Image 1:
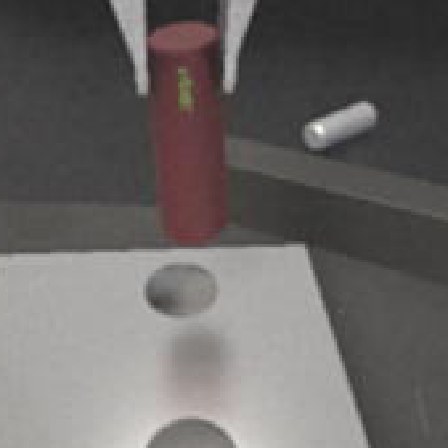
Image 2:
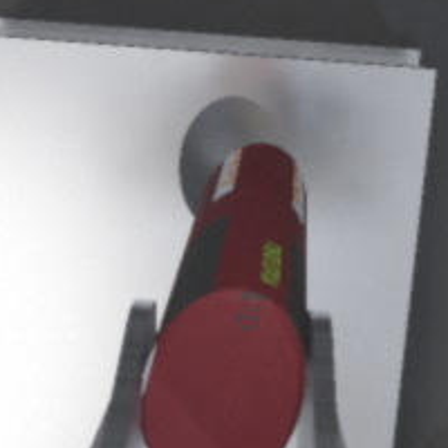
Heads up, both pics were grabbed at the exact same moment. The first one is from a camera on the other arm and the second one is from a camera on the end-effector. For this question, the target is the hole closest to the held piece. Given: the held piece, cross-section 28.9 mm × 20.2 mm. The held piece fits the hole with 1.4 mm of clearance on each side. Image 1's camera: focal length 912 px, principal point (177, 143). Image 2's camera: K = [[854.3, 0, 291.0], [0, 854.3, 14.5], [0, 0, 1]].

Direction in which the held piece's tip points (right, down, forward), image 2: [0.02, -0.17, 0.99]
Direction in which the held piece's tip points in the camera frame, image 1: [0.07, 0.92, 0.39]
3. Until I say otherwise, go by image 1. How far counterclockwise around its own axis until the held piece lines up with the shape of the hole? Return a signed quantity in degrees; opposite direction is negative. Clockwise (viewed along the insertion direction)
10
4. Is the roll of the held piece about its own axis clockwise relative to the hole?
Yes
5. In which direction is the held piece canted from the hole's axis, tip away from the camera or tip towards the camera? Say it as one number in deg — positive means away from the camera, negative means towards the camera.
0
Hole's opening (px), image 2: (231, 166)
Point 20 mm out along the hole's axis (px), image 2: (227, 202)
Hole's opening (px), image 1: (181, 289)
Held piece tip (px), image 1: (195, 223)
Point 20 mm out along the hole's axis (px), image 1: (179, 231)
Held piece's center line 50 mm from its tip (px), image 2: (227, 363)
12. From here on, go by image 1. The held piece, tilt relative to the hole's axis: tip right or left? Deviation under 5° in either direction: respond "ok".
ok
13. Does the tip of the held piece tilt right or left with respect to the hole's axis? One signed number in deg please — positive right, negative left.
3
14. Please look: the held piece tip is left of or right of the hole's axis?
Right
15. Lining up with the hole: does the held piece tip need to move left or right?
Left
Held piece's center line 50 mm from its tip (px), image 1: (184, 63)
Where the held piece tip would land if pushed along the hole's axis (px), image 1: (196, 289)
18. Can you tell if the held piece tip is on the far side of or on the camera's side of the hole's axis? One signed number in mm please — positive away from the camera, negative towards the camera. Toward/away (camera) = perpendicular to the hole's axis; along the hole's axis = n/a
0
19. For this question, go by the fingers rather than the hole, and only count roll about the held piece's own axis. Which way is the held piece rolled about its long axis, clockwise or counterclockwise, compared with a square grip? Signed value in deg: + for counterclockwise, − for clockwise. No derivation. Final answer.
-10
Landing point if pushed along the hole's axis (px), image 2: (253, 170)
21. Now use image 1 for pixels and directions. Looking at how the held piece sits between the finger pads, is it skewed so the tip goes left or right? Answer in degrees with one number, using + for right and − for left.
3
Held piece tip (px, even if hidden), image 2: (252, 212)
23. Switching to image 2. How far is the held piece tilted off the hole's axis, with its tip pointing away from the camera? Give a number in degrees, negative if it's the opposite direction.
0
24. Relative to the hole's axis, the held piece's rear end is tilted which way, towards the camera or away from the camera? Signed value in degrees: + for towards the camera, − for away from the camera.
0
